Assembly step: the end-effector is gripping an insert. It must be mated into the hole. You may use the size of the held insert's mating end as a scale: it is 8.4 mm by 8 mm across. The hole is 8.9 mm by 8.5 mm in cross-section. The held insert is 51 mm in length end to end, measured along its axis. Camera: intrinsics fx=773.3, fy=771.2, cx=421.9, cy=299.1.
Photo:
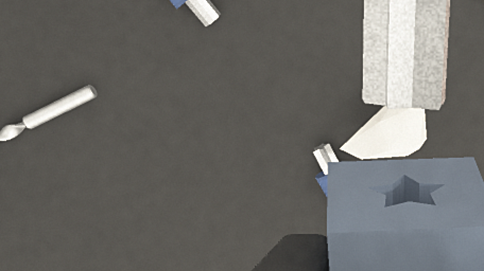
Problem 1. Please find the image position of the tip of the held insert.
(406, 105)

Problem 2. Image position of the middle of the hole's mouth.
(407, 191)

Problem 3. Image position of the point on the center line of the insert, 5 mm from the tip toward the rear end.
(408, 52)

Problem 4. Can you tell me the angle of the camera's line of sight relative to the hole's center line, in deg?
65

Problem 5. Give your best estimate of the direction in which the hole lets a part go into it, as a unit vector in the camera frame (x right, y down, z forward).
[0.00, 0.84, 0.54]

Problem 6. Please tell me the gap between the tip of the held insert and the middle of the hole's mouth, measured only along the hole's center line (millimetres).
12

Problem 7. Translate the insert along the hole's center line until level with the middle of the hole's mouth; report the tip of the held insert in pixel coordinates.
(407, 211)

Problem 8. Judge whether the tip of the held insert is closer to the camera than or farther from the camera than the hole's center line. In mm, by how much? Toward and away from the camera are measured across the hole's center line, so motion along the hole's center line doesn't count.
5 mm closer

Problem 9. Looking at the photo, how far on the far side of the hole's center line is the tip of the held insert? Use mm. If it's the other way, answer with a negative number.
-5

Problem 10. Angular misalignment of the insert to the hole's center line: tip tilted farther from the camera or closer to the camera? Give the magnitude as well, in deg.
12 deg closer

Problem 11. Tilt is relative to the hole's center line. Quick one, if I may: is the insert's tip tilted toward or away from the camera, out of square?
Toward

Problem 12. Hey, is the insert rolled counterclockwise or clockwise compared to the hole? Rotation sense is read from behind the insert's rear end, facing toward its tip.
Counterclockwise

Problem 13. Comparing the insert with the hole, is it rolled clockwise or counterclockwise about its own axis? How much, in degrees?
6 deg counterclockwise

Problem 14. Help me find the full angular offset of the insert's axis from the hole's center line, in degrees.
13
